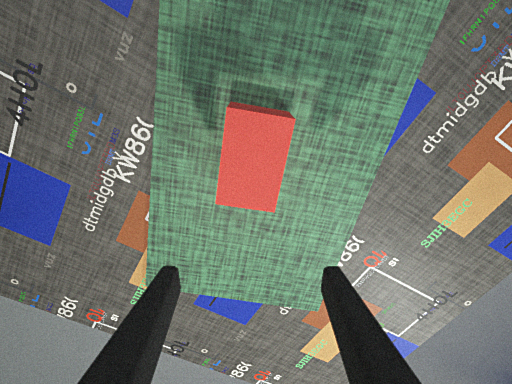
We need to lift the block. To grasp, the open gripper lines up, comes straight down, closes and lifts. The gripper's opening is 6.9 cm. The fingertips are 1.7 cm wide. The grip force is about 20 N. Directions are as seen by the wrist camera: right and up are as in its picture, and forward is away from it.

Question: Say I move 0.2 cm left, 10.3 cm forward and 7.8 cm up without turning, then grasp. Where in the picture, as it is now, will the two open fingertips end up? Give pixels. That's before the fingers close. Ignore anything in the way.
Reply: (211, 150) and (290, 151)

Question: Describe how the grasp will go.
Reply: It's held firmly, and lifts cleanly.

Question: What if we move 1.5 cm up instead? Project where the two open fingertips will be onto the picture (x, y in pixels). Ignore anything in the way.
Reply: (179, 248) and (321, 248)

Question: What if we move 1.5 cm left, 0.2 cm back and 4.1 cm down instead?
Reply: (146, 366) and (291, 365)
